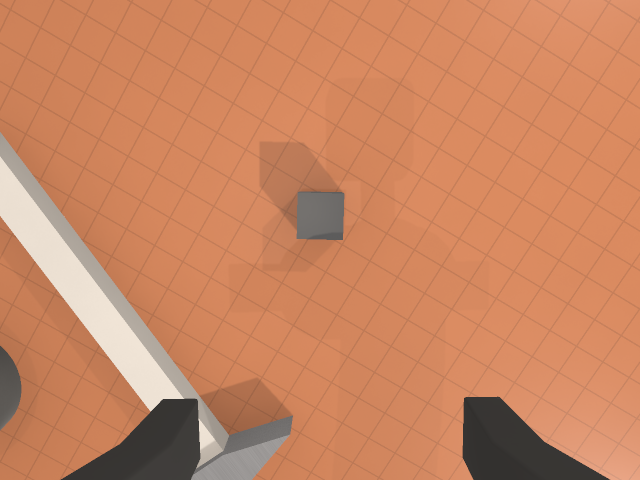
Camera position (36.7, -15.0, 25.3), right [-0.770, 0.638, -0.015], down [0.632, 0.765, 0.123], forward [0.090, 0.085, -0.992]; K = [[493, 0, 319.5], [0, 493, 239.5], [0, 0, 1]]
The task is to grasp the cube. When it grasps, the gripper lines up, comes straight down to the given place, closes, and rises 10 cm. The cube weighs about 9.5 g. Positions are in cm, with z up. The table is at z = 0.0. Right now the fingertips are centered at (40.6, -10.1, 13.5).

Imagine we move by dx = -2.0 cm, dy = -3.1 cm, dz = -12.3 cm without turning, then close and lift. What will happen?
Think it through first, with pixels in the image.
Open fingertips: (252, 233) and (389, 232)
Their height above the table: 1.3 cm
Way in: clear.
The fingers overlap it by 0.9 cm from their tips.
Width at the pads: 2.1 cm
Once gripped, the pads press on it head-on.
Weight: about 9.5 g
Center of mass: (320, 214), 0.8 cm horizontally from the middle of where it's gripped
The pads can hold that.
Answer: It's held firmly, and lifts cleanly.

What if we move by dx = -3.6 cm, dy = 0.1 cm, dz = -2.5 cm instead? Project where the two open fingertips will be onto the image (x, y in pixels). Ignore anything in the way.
(313, 317) and (540, 315)

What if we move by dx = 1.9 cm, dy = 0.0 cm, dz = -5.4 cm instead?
(197, 386) and (380, 385)
